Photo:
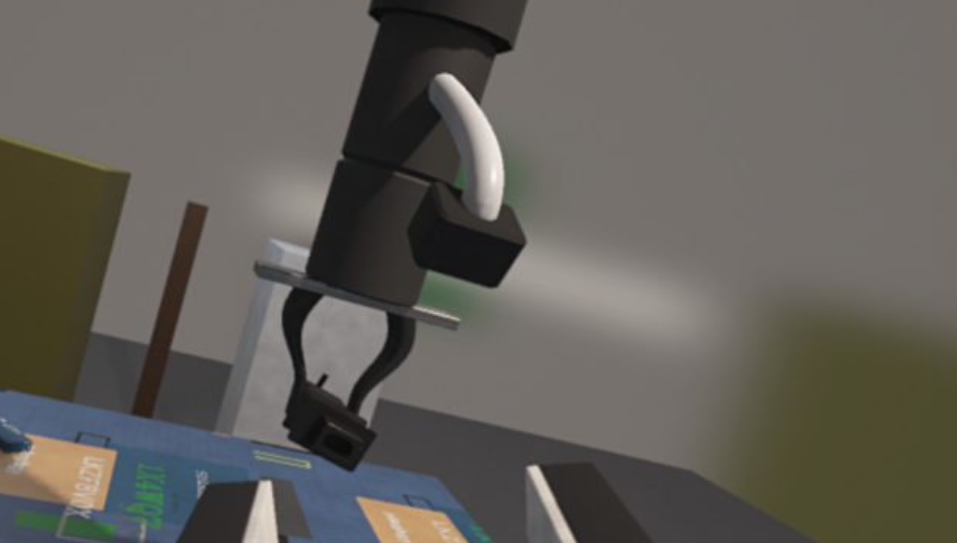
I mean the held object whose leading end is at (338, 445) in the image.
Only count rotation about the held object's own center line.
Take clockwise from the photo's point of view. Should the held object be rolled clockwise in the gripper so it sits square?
No
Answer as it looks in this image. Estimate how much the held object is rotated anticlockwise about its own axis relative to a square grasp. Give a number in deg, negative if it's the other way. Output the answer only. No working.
-16
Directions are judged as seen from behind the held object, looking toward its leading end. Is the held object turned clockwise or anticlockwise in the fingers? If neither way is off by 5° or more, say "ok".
Anticlockwise
